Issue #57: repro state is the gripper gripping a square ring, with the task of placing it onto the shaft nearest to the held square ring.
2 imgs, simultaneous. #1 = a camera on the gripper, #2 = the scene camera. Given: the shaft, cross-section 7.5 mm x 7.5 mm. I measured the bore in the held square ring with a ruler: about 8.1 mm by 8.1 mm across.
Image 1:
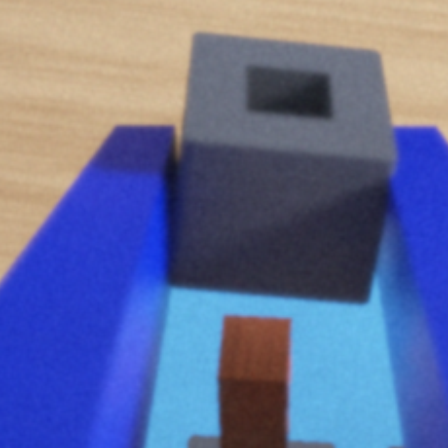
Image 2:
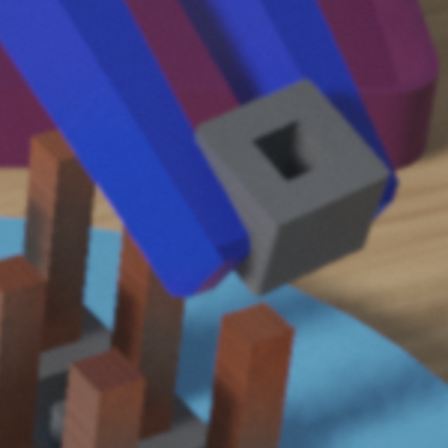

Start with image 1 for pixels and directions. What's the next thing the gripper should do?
Tilt the square ring's tail end 7.3 deg left and 15.6 deg toward the camera, pivoting on its bottom. Turn it 3.2 deg clockwise, as seen from its tail end. Move the square ring 1 mm left and 1 mm toward the camera. Then push it straight on.
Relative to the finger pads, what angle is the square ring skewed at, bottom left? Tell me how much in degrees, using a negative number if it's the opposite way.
7.0
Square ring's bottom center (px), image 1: (267, 233)
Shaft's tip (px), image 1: (254, 347)
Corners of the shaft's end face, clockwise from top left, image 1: (223, 314), (291, 317), (288, 381), (216, 377)
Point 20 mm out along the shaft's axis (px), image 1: (253, 232)
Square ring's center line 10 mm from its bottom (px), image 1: (280, 149)
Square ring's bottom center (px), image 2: (271, 225)
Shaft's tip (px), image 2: (258, 322)
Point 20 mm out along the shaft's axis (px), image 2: (274, 207)
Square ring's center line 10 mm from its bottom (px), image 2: (284, 180)
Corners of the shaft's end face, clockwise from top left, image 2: (221, 315), (264, 301), (295, 329), (252, 343)
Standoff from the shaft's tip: 18 mm
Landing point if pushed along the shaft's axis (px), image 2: (256, 329)
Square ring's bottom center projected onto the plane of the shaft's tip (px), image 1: (267, 336)
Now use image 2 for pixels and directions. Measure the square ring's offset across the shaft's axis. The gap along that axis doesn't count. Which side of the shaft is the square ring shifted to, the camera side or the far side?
The camera side, 2 mm.
